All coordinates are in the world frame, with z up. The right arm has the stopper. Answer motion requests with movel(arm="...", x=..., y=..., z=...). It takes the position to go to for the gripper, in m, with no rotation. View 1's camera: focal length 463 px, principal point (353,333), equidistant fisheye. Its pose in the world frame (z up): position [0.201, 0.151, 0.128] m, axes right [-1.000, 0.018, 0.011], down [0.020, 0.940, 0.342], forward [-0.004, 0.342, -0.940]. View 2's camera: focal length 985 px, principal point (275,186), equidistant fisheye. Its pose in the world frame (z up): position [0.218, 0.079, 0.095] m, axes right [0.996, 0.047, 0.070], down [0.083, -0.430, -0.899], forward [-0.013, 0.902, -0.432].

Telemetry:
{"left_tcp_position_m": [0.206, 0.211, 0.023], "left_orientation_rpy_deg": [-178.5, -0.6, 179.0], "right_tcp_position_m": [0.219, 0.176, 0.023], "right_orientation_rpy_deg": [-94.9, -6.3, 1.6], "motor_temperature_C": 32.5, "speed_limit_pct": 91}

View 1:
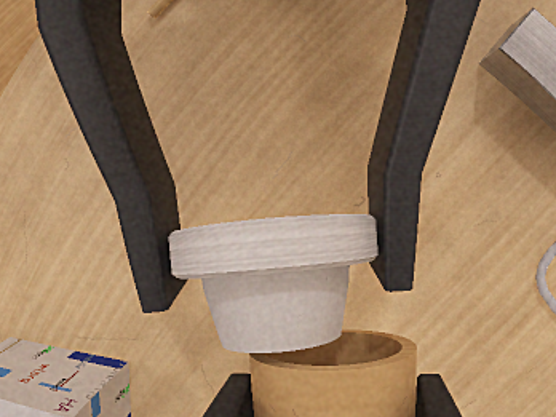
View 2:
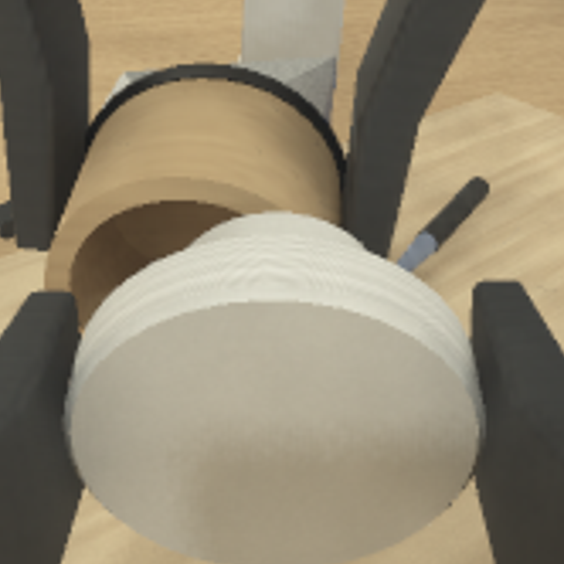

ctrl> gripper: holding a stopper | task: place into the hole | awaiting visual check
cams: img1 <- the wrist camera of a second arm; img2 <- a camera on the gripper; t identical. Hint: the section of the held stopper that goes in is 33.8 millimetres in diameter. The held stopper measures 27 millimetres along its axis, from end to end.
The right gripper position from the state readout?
[0.219, 0.176, 0.023]
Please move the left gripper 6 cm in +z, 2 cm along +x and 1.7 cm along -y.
movel(arm="left", x=0.226, y=0.194, z=0.083)
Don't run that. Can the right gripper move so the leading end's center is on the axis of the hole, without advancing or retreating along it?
movel(arm="right", x=0.207, y=0.177, z=0.018)
